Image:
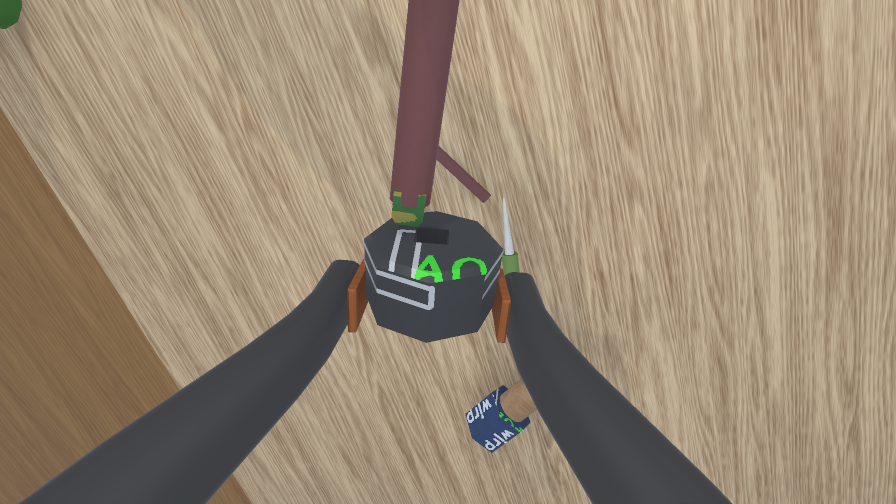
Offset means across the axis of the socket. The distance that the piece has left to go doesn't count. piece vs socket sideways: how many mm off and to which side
6 mm, left
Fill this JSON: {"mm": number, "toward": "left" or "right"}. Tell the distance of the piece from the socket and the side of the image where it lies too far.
{"mm": 6, "toward": "left"}
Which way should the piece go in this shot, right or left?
It should go right.
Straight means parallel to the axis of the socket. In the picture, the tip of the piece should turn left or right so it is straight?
right
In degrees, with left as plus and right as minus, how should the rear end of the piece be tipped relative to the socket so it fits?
+5°
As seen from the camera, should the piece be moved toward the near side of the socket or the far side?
near
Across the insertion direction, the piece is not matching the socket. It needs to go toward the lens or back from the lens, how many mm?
Toward the lens, 1 mm.
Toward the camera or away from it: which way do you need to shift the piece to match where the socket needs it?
Toward
